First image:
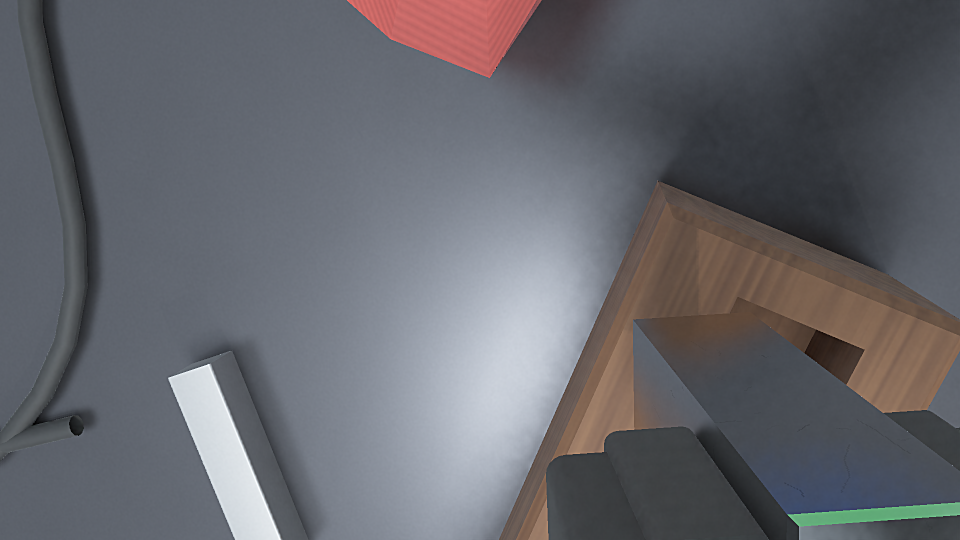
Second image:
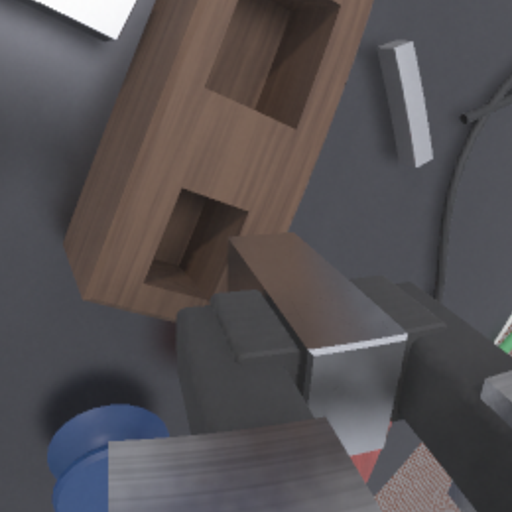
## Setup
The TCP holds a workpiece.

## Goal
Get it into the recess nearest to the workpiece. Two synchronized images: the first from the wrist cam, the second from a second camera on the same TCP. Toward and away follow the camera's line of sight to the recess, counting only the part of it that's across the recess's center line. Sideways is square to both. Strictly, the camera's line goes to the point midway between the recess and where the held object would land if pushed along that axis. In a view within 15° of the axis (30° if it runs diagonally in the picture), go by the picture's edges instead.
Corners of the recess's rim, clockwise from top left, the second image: [181, 187], [249, 211], [210, 301], [142, 283]
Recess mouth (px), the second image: [197, 247]
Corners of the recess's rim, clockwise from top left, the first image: [737, 296], [864, 349], [787, 496], [666, 443]

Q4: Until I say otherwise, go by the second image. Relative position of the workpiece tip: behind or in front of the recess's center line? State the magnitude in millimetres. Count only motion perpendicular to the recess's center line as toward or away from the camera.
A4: Behind, 11.7 mm

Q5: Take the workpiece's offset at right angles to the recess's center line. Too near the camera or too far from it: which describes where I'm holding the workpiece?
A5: Too far from it.
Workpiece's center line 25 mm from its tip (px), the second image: [293, 323]

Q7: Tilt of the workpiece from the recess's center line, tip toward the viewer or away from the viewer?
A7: Away
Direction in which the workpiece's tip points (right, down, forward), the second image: [-0.04, -0.22, 0.98]
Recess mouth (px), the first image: [762, 398]
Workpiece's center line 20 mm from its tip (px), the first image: [739, 452]
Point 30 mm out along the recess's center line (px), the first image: [802, 482]

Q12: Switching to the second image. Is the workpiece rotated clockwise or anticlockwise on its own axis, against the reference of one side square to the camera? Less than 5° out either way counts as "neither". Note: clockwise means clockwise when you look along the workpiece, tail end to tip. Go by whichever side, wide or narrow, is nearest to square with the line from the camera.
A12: Clockwise

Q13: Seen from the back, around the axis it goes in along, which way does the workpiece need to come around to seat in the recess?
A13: Clockwise

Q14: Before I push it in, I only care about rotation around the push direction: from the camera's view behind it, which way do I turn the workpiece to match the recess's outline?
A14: Clockwise
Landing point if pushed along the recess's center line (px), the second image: [238, 259]
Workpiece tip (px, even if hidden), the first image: [690, 389]
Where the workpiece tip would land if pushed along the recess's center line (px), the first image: [684, 365]
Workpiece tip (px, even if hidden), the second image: [259, 277]
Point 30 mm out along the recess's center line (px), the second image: [251, 298]

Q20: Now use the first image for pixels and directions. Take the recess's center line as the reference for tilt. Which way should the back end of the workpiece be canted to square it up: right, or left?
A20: It should be canted left.

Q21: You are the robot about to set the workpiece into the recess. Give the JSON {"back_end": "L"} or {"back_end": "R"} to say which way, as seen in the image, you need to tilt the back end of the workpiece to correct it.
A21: {"back_end": "L"}
